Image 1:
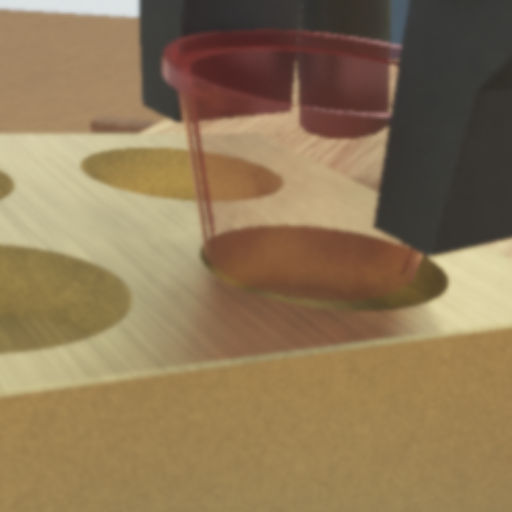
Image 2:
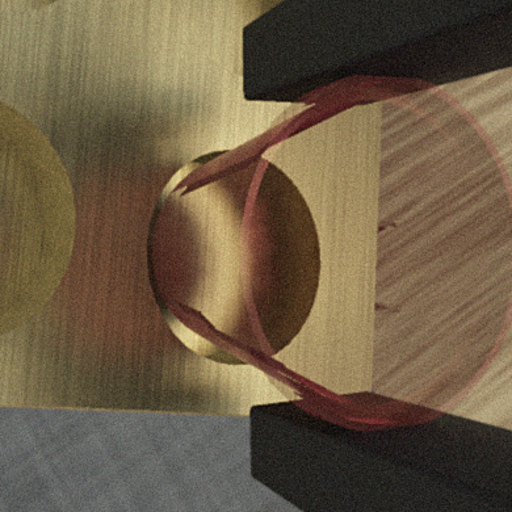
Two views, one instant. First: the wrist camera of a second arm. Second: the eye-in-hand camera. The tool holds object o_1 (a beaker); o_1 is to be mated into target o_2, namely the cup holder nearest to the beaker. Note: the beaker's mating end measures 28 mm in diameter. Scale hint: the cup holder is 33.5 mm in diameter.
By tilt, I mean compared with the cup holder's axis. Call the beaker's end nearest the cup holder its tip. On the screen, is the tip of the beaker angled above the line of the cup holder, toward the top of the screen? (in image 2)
Yes
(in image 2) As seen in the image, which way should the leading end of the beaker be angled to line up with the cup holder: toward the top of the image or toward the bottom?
bottom
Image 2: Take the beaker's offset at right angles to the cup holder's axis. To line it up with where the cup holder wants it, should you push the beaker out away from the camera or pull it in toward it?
Push out
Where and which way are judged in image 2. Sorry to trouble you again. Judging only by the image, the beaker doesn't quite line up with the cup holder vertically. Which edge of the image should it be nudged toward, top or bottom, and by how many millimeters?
Bottom, 0.8 mm
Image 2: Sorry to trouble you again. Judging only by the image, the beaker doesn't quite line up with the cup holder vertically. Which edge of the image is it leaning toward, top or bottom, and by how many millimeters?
Top, 0.8 mm
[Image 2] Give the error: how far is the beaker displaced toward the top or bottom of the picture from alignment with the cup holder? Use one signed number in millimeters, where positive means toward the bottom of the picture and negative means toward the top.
-0.8 mm
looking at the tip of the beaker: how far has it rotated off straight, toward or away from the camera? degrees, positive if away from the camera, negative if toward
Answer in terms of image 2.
+3°
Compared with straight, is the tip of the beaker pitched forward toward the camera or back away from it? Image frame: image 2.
The tip is pitched back away from the camera.
